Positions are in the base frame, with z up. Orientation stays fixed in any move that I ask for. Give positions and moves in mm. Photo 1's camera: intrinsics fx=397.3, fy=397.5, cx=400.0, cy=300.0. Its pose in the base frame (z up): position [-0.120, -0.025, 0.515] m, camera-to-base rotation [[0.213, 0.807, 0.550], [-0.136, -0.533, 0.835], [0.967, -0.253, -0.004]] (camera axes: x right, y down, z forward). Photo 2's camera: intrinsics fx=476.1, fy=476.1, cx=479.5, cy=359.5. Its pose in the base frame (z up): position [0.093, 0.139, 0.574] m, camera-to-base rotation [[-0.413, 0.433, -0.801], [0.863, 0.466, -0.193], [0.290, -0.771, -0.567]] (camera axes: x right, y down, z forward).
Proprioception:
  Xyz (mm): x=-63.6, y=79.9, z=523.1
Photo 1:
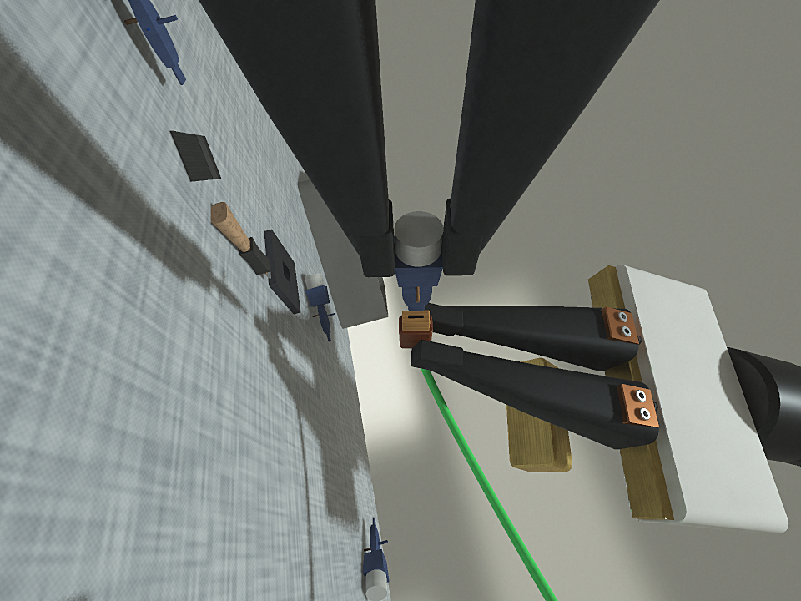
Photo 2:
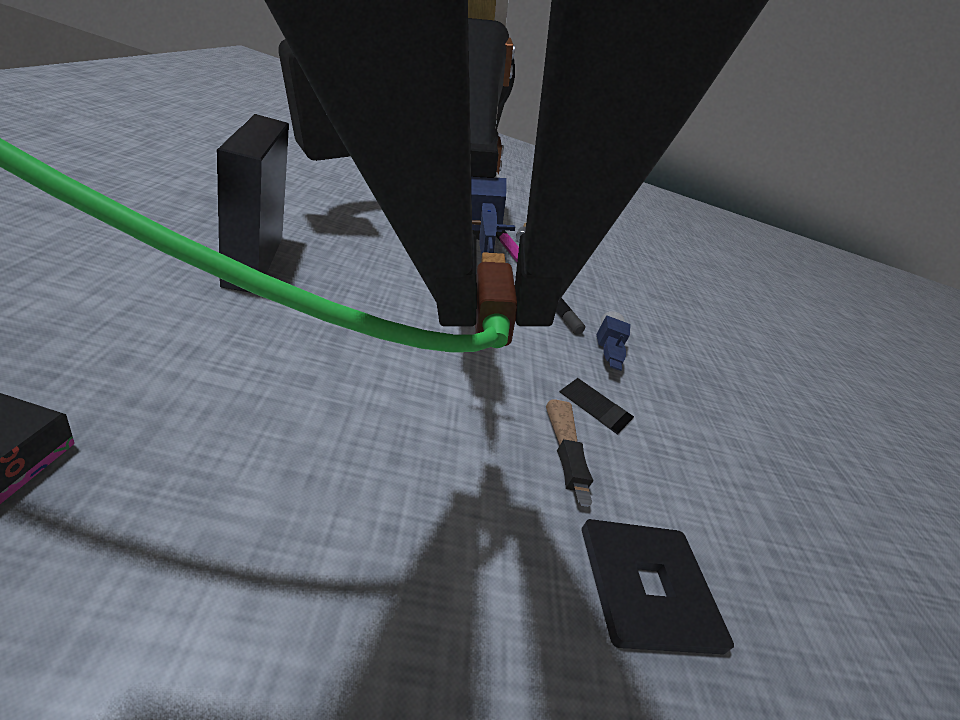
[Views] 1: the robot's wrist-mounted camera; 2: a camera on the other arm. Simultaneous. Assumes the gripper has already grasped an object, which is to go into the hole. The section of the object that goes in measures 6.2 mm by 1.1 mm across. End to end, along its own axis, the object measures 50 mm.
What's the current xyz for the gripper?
x=-63.6, y=79.9, z=523.1
